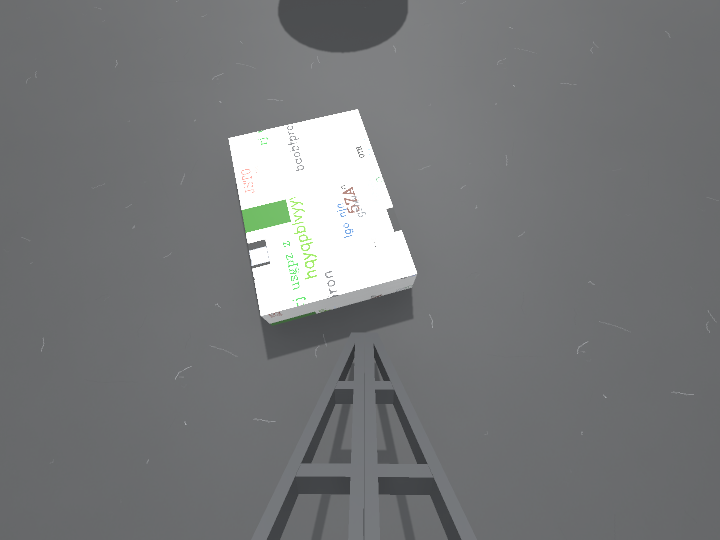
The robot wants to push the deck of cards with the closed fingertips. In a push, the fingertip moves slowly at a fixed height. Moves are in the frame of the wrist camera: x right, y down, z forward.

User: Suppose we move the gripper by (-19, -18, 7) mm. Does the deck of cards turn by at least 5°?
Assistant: Yes

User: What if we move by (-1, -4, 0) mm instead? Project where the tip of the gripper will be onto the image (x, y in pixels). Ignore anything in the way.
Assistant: (361, 327)
